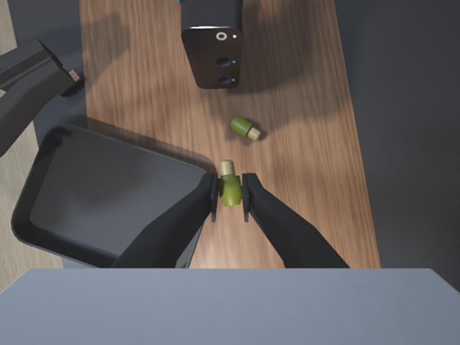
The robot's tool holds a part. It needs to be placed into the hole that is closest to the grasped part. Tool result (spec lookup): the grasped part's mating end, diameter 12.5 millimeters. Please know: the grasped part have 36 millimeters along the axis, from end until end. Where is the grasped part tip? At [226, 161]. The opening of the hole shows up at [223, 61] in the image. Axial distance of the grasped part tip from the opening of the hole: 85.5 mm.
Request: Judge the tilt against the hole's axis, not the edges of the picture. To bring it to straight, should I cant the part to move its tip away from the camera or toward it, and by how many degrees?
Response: Tip toward the camera, 7°
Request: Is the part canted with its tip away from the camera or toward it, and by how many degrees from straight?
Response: Tip away from the camera, 7°
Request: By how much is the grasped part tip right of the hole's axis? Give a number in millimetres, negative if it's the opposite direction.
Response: +1.6
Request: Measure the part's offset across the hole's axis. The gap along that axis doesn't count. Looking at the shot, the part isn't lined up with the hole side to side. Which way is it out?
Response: Right
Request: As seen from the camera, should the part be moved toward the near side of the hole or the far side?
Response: far
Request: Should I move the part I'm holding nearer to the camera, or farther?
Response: I should move it farther.
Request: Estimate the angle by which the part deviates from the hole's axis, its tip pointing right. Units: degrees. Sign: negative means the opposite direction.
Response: -7
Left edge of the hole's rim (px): [215, 61]
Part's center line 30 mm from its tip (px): [231, 198]
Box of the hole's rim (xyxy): [215, 57, 230, 66]
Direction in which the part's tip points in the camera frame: [-0.14, -0.97, 0.19]
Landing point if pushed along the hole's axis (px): [224, 59]
